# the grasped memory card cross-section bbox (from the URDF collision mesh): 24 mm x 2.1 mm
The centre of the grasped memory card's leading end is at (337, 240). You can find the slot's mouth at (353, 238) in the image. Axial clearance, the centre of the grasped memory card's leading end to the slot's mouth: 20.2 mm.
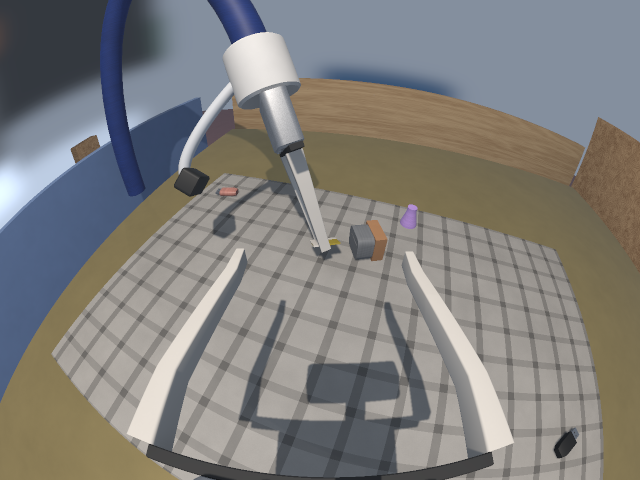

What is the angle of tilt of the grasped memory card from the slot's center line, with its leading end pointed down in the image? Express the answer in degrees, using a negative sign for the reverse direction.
-1
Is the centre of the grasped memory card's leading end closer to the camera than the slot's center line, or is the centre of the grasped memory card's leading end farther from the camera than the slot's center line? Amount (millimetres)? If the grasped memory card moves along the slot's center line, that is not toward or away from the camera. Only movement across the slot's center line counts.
Hard to tell from this view: probably between 5 mm closer and 14 mm farther. A closer look or another angle would help.
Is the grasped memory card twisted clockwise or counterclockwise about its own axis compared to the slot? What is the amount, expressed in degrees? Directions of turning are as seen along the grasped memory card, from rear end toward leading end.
26° counterclockwise
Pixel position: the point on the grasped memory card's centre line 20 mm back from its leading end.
(321, 242)
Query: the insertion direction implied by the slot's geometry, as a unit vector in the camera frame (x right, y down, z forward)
[0.99, -0.09, 0.14]
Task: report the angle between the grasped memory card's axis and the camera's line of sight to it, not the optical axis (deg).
75
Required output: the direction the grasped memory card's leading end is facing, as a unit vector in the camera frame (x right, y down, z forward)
[0.97, -0.11, 0.20]
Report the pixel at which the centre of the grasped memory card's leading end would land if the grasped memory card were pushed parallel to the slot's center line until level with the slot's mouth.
(353, 239)
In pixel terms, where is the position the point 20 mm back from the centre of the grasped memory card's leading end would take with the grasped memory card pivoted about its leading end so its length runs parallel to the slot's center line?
(321, 242)
